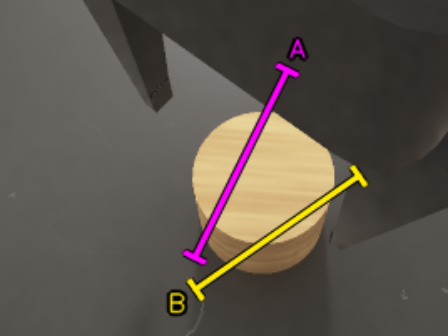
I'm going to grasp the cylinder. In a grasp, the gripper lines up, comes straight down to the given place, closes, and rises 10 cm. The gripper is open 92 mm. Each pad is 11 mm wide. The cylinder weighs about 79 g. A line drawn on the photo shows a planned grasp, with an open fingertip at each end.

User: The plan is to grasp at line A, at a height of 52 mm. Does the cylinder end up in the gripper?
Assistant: No
